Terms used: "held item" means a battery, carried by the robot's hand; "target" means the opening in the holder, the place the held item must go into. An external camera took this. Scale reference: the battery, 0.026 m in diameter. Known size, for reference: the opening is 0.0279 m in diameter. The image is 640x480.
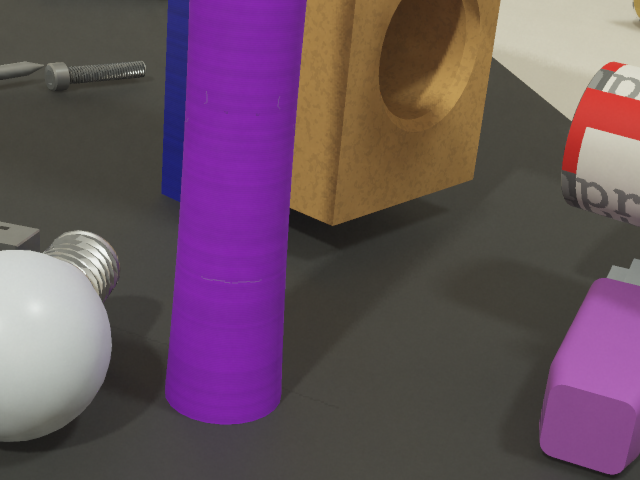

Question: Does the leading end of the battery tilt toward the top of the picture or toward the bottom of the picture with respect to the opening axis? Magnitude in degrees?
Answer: 1° down

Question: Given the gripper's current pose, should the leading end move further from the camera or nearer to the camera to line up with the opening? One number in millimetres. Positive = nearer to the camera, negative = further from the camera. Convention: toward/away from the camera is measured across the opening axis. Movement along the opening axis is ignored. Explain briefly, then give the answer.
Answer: Leading end at [592, 134], opening at [431, 52]
Gap along the axis ≈ 36.4 mm
Pushed straight in, it lands at [427, 85]
Its miss has a component of 4.7 px further from the camera
Scale that way ≈ 2.91 px/mm
Offset = 4.7 / 2.91 = 1.6 mm
Answer: 1.6

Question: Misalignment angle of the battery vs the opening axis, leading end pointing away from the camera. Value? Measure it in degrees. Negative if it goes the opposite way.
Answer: -7
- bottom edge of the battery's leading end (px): [570, 205]
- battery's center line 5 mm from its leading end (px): [619, 141]
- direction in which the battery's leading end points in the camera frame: [-0.81, -0.30, 0.50]
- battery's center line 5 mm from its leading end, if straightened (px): [617, 142]
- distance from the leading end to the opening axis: 6.5 mm
